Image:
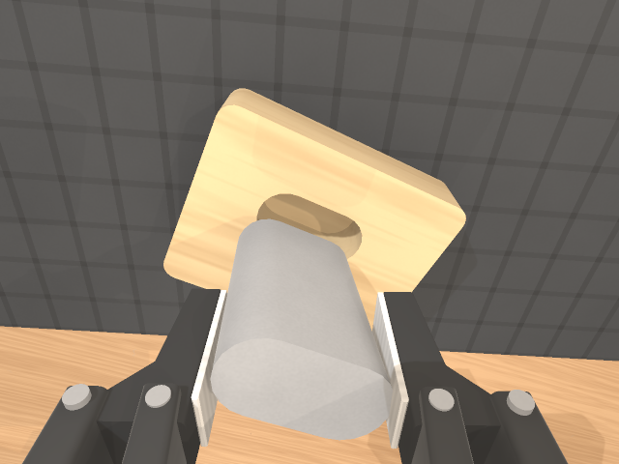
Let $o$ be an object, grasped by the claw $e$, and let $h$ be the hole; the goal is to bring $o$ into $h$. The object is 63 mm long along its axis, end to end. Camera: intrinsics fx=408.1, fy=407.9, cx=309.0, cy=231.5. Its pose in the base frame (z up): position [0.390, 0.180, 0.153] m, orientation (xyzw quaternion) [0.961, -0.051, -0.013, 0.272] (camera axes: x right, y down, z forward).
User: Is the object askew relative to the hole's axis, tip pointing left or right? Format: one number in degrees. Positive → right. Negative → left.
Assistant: -4
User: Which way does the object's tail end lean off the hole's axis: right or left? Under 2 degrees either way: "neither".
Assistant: right
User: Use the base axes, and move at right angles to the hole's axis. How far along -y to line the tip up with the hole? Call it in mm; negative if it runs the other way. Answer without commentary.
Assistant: -3.1
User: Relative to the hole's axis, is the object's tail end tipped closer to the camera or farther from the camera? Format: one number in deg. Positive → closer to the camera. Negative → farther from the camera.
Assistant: 8
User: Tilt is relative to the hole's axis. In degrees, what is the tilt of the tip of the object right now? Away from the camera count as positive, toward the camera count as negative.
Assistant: +8°
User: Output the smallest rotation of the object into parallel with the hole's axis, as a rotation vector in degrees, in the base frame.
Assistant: [8, -5, 0]
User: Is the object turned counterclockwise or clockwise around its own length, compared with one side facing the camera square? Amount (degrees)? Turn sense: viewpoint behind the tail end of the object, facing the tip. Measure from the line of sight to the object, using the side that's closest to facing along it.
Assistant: 29 degrees clockwise
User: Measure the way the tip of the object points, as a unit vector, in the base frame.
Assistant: [-0.09, -0.13, -0.99]
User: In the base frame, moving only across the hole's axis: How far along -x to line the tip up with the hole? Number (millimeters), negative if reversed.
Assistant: -6.3
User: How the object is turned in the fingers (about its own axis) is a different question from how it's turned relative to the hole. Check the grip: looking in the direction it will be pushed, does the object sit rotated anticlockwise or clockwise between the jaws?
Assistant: It sits rotated clockwise between the jaws.
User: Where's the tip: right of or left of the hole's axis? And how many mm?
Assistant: 5.8 mm left
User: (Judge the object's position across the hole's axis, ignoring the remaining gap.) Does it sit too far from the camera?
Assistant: Yes.
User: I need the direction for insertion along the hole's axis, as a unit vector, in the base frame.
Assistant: [0.00, 0.00, -1.00]
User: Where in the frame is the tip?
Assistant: (293, 257)
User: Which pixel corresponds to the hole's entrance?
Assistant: (310, 229)
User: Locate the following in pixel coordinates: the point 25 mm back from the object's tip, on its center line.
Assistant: (296, 295)
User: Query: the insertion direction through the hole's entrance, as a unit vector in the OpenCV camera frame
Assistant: [0.00, -0.52, 0.85]
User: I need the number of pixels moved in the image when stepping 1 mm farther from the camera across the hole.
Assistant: 2.3
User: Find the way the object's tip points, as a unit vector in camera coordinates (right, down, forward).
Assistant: [-0.08, -0.40, 0.91]
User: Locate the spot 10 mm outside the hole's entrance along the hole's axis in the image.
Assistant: (310, 244)
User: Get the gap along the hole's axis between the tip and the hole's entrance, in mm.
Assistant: 12.2
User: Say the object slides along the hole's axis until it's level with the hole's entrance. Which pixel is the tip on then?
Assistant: (294, 238)
